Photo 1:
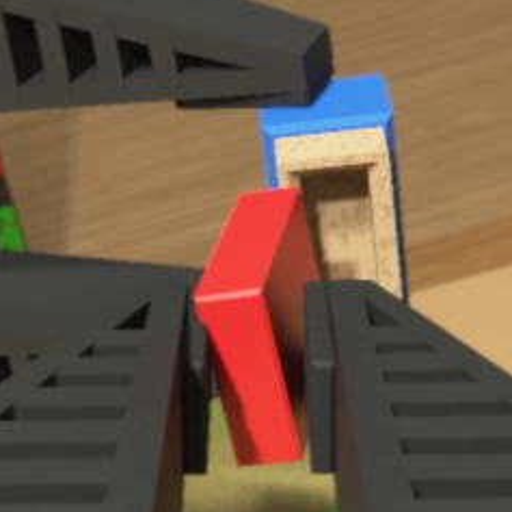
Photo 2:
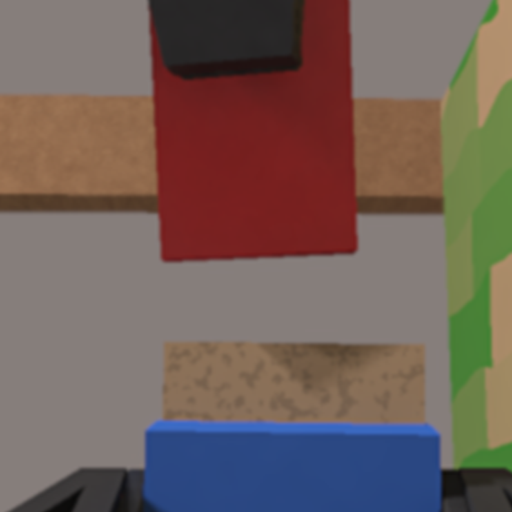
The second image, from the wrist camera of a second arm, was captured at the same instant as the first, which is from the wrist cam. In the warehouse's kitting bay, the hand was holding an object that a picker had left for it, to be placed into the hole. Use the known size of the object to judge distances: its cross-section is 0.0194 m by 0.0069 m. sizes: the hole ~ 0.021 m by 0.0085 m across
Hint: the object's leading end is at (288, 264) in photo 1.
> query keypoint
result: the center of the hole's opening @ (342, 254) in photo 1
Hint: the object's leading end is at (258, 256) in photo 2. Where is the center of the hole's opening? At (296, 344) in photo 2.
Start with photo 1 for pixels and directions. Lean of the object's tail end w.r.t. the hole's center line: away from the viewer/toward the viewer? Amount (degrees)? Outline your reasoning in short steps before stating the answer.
Leading end at (288, 264)
20 mm back along its center line: (260, 346)
If it were straight, that would be at (294, 352)
The difference has a component of 7.6 px toward the viewer
At about 8.43 px/mm, that's 7.6 / 8.43 = 0.9 mm
Its tail end leans asin(0.9 / 20) = 3° that way, so its leading end points away from the viewer
Answer: Toward, 3°
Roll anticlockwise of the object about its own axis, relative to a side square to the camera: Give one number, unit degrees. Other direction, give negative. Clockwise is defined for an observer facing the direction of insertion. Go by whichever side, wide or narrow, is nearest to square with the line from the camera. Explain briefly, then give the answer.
Across its leading end, its midline runs from (263, 268) to (313, 261)
Square to the camera, that would run from (263, 256) to (312, 273)
So it's rolled about 29° anticlockwise
Answer: 29
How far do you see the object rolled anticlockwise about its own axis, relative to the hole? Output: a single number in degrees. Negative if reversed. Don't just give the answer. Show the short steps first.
Across its leading end, its midline runs from (263, 268) to (313, 261)
Matched to the hole, that would run from (262, 265) to (313, 263)
So it's rolled about 6° anticlockwise
Answer: 6
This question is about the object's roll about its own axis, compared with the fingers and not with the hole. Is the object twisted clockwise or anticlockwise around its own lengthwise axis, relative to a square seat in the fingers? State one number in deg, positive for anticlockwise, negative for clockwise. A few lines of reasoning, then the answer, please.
Across its leading end, its midline runs from (263, 268) to (313, 261)
Square in the fingers, that would run from (262, 263) to (313, 266)
So it's rolled about 12° anticlockwise
Answer: 12
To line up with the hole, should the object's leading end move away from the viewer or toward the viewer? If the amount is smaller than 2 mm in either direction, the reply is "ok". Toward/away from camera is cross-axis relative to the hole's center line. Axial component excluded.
Away
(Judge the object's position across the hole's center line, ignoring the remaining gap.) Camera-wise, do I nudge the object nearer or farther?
farther
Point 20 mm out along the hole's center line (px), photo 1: (355, 335)
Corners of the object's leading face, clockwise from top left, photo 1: (245, 196), (296, 188), (329, 332), (280, 338)
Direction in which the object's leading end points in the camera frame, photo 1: [0.17, -0.32, 0.93]
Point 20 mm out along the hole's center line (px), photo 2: (299, 154)
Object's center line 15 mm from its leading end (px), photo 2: (252, 105)
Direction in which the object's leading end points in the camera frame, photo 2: [0.04, 0.99, 0.11]
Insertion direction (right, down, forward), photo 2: [-0.01, 1.00, -0.06]
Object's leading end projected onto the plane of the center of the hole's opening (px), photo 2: (256, 342)
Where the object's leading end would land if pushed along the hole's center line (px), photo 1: (285, 232)
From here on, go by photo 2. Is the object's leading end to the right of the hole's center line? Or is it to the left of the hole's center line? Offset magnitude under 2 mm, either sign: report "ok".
Left
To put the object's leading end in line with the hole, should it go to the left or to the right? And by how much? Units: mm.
Right, 4.0 mm
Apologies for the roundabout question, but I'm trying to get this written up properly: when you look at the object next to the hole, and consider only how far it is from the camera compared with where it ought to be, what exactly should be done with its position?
Move it farther from the camera
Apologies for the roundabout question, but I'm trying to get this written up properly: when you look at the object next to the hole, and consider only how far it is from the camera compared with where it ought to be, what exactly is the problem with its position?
It's too close to the camera
